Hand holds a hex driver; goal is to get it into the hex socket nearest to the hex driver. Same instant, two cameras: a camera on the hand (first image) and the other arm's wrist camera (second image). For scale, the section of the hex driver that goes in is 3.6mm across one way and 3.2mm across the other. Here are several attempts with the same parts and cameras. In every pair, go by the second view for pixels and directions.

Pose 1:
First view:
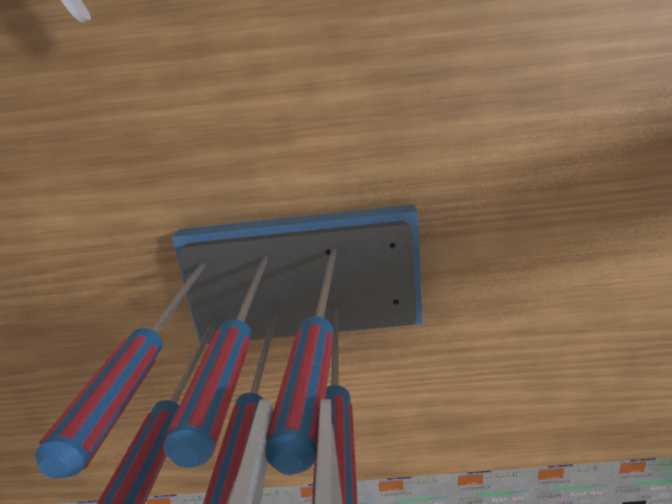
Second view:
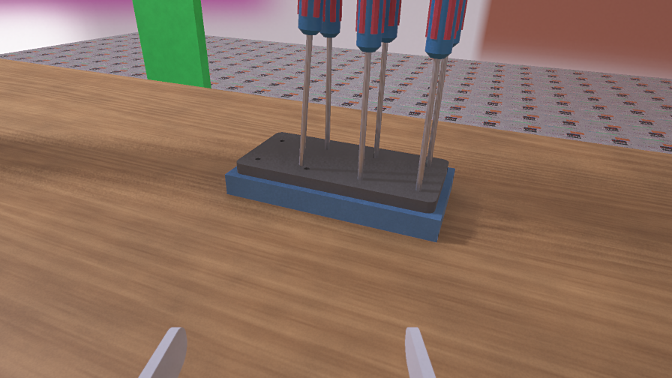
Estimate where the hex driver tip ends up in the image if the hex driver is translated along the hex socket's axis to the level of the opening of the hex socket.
[301, 168]
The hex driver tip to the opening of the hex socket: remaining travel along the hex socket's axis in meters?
0.003 m

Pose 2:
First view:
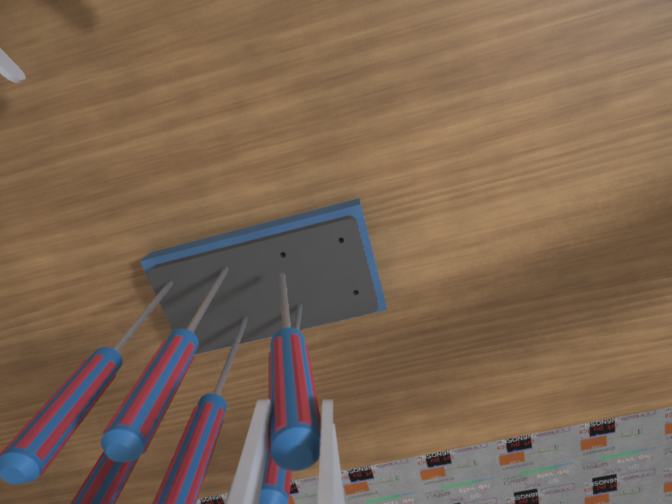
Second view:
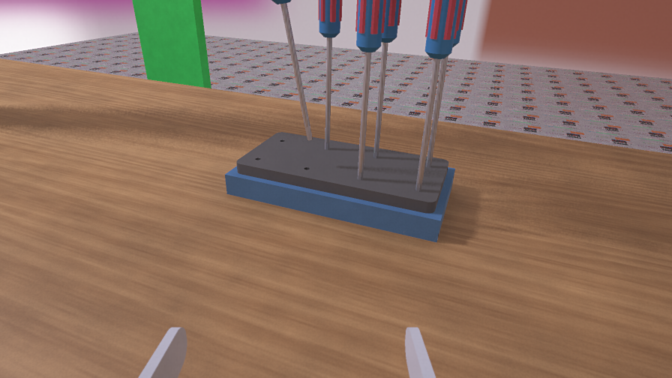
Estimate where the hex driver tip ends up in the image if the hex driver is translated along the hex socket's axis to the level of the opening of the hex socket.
[310, 165]
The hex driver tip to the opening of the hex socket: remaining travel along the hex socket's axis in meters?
0.019 m

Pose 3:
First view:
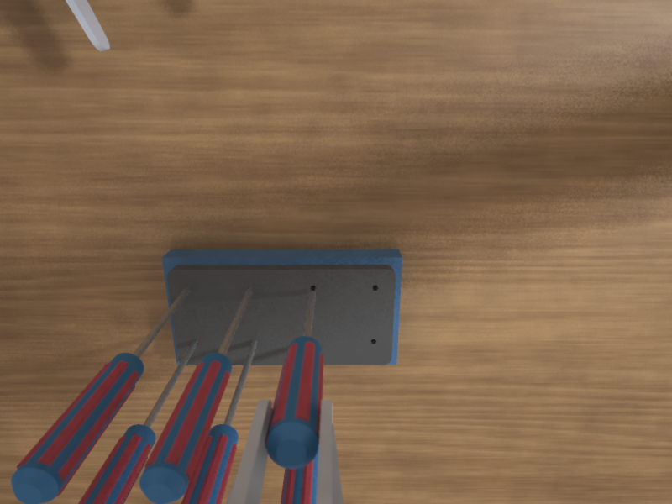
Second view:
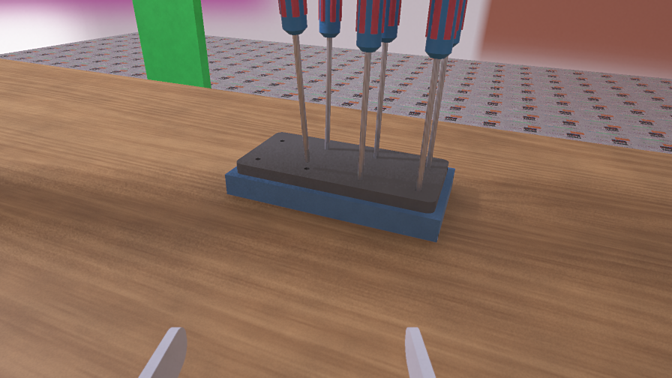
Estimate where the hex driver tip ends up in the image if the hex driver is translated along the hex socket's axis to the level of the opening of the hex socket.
[307, 167]
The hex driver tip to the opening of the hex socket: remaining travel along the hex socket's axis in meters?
0.005 m

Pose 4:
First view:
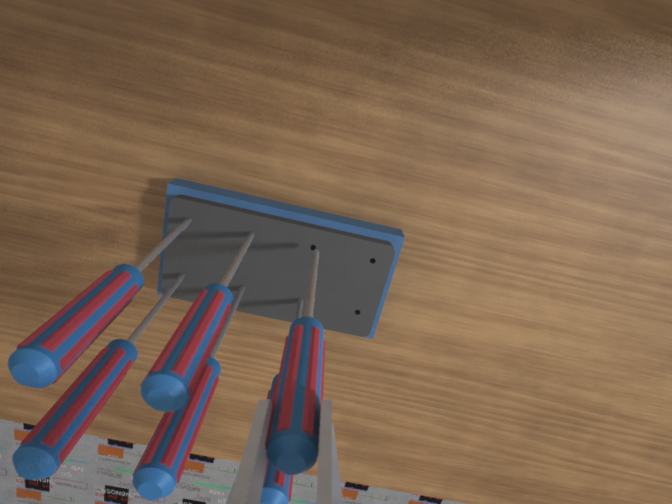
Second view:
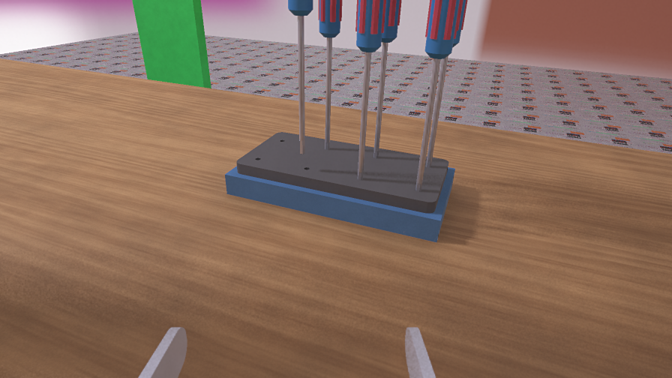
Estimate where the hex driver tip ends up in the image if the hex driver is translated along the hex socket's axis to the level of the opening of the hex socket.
[302, 169]
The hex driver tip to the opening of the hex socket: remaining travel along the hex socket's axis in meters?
0.012 m

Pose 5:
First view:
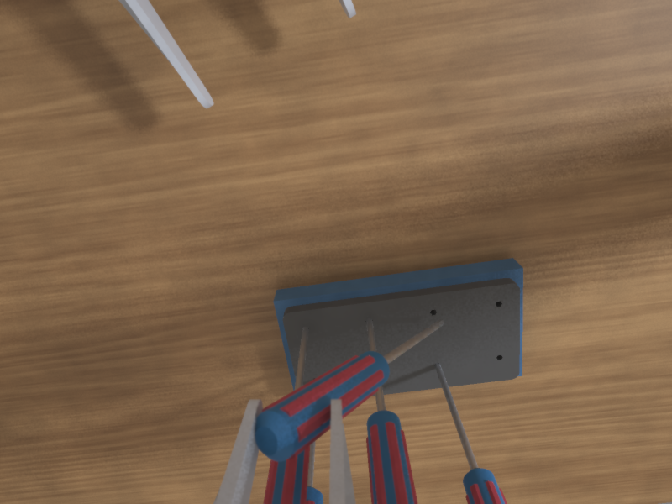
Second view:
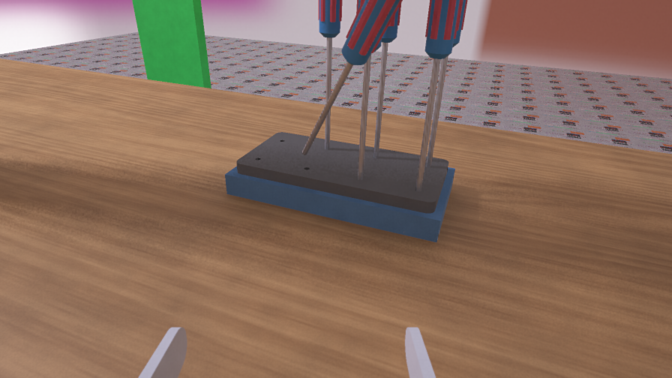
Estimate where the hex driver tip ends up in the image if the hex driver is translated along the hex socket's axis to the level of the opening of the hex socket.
[304, 167]
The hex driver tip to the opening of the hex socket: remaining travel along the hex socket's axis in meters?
0.011 m
